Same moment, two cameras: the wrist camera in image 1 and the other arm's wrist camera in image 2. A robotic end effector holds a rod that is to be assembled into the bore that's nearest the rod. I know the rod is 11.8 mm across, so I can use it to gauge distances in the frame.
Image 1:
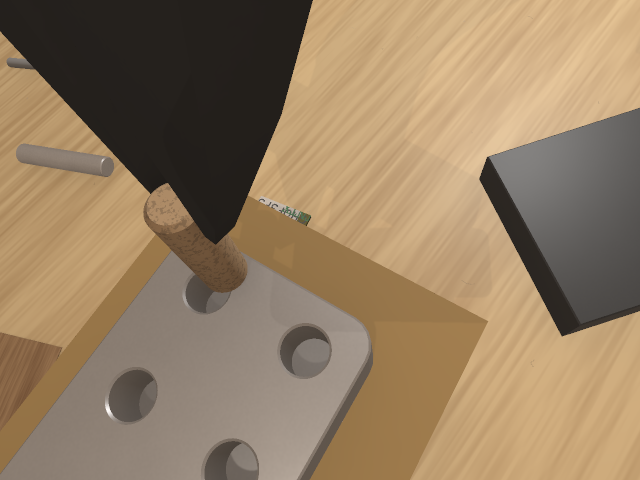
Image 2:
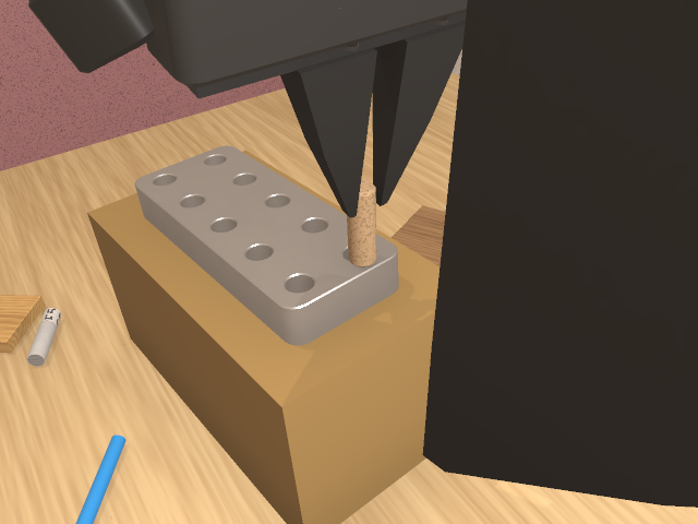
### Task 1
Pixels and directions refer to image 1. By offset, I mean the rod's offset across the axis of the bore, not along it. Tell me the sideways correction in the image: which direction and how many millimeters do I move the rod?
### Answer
Left, 5 mm
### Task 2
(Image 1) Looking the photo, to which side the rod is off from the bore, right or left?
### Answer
Right
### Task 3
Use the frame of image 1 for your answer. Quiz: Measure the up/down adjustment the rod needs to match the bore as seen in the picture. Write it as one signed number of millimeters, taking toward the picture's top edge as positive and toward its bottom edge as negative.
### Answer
-4 mm
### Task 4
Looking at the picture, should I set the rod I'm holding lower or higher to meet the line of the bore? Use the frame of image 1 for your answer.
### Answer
lower
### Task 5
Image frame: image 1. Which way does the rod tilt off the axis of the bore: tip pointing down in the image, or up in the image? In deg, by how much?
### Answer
Down, 2 deg
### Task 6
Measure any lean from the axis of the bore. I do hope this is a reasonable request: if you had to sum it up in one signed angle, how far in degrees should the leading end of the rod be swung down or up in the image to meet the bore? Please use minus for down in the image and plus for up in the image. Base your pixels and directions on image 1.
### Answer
+2°
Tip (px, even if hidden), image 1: (226, 272)
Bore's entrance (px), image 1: (207, 289)
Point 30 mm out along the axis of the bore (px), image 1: (154, 244)
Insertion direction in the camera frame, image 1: [0.12, 0.41, 0.91]
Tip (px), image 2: (362, 260)
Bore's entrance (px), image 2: (356, 252)
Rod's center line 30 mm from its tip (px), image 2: (361, 199)
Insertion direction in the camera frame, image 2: [0.07, 0.80, 0.59]
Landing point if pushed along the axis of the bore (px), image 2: (362, 260)
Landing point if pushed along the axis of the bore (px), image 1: (227, 273)
